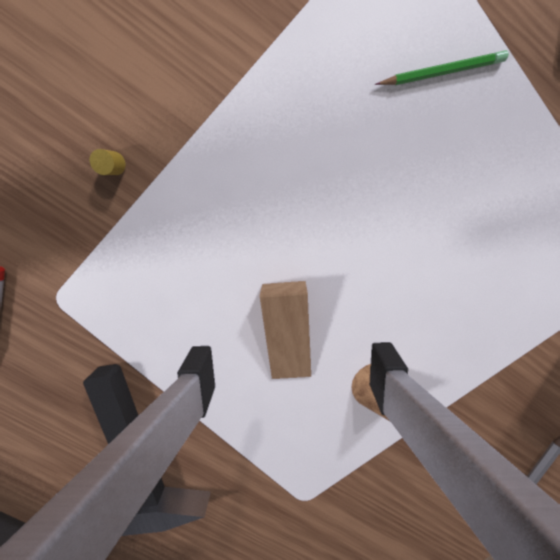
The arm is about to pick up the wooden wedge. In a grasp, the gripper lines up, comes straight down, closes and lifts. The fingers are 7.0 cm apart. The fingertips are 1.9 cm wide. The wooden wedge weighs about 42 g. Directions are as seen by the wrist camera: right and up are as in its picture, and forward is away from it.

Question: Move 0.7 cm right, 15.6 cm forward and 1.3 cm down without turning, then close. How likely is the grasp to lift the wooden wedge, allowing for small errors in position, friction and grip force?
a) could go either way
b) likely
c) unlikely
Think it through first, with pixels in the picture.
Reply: Open fingertips: (256, 334) and (330, 333)
Their height above the table: 0.7 cm
Way in: clear.
The fingers overlap it by 1.3 cm from their tips.
Width at the pads: 4.0 cm
Once gripped, the pads press on it head-on.
Weight: about 42 g
Center of mass: (286, 323), 1.3 cm horizontally from the middle of where it's gripped
The pads can hold that.
Answer: b

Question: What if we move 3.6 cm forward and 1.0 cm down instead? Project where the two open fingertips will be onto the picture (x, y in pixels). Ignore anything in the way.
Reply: (227, 367) and (351, 365)

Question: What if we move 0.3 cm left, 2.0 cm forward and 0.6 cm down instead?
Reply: (215, 368) and (352, 366)

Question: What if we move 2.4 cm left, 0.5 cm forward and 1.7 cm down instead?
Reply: (164, 401) and (315, 399)

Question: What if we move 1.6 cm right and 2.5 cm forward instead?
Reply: (254, 354) and (387, 351)
